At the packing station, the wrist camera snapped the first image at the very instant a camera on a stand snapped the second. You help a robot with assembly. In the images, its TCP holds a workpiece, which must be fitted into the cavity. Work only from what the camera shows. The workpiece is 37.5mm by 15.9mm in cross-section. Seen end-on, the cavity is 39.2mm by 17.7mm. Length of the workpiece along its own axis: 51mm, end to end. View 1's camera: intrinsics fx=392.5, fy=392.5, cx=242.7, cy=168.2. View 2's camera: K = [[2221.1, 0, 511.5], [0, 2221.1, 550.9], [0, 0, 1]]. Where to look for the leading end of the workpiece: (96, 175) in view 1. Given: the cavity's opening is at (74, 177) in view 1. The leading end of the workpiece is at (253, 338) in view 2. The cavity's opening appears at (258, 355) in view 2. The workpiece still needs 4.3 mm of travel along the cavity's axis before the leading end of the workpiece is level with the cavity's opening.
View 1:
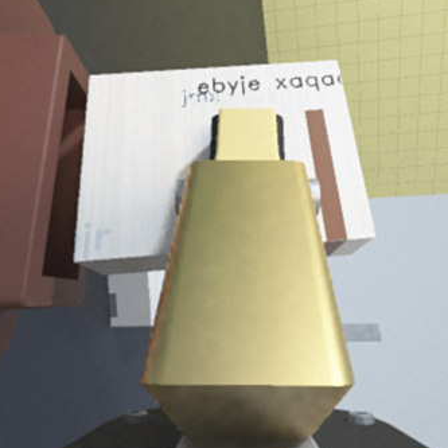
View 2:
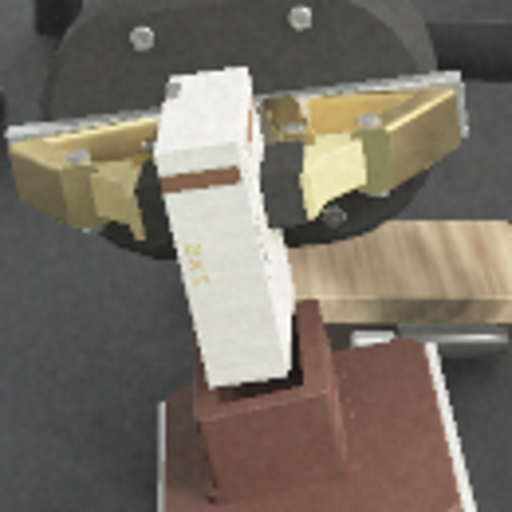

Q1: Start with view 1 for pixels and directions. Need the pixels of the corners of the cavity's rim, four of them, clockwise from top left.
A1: (70, 69), (97, 109), (78, 280), (41, 276)

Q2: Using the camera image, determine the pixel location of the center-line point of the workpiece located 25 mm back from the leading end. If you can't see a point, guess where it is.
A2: (219, 166)

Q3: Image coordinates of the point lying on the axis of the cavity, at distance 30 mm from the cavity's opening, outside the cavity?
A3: (222, 178)

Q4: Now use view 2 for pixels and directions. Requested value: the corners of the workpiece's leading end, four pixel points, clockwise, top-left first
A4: (220, 302), (294, 291), (288, 376), (209, 388)

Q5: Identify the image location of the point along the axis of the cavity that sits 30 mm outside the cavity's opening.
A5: (223, 223)

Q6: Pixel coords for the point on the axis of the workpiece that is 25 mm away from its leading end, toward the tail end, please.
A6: (229, 229)

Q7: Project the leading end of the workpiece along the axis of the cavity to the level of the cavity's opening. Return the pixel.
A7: (258, 356)

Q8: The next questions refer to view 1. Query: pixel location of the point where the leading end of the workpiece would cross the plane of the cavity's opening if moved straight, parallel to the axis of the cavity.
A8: (74, 175)

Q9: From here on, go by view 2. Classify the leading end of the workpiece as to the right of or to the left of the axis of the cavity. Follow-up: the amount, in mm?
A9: Left, 0.1 mm

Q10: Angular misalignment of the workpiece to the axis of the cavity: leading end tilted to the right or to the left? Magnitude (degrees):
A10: Left, 2 degrees

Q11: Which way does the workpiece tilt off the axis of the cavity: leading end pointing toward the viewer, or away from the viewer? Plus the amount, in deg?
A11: Away, 4 degrees

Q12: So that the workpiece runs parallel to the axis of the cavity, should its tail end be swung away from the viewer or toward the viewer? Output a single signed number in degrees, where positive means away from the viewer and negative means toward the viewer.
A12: 4

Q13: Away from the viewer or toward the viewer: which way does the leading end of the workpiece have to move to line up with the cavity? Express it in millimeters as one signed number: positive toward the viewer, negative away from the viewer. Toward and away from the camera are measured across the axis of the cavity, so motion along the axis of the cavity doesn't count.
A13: -0.5

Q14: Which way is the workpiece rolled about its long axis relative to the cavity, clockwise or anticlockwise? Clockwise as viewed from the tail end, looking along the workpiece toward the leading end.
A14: Clockwise

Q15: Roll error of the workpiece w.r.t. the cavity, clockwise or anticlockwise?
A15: Clockwise
